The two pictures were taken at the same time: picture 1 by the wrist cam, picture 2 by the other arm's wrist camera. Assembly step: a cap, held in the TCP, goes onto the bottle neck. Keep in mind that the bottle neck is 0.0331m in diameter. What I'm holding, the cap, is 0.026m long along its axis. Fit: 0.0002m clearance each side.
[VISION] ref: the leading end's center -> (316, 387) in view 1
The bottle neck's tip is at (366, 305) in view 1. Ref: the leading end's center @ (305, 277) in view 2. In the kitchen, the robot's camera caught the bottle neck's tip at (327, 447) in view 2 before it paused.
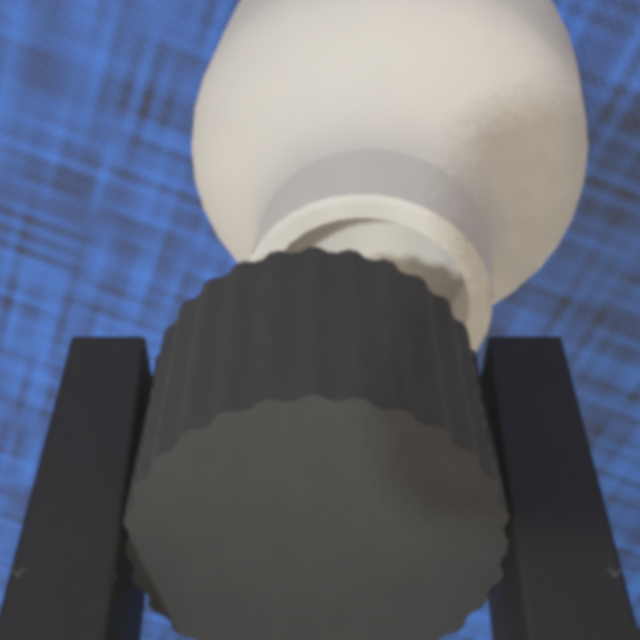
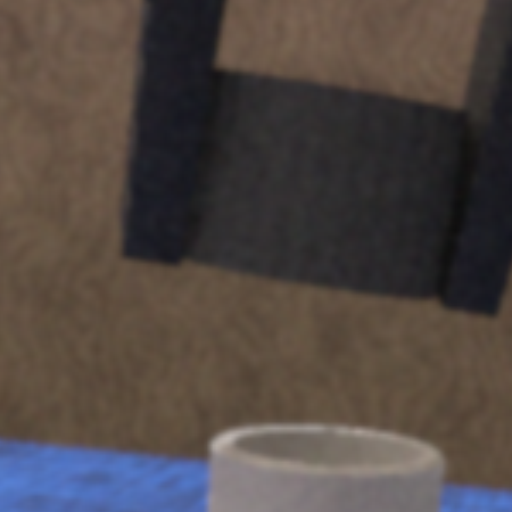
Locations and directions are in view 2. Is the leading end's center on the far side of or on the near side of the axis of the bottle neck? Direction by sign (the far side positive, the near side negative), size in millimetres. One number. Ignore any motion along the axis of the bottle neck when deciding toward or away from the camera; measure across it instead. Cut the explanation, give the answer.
4
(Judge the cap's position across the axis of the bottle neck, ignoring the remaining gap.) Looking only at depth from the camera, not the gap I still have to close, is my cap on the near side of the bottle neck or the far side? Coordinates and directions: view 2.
It's on the far side.
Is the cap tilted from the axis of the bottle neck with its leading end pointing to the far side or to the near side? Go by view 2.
near side
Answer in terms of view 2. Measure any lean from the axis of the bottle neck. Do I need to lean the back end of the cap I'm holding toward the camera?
Yes.
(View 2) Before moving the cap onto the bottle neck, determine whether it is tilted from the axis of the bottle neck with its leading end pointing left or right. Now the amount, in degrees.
left, 6°
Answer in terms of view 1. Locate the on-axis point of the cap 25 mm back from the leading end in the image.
(316, 541)
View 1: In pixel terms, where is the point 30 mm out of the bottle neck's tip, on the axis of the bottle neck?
(345, 459)
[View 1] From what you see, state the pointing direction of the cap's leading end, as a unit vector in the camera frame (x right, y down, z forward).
[0.00, -0.56, 0.83]
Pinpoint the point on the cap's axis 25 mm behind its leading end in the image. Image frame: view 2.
(335, 97)
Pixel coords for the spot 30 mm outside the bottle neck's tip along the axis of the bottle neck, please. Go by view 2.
(341, 233)
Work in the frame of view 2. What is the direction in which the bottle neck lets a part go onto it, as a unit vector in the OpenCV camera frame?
[-0.06, 0.96, 0.28]
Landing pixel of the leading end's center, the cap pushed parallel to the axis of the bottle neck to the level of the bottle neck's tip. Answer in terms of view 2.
(295, 440)
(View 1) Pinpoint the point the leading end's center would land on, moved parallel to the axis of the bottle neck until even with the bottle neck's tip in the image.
(336, 275)
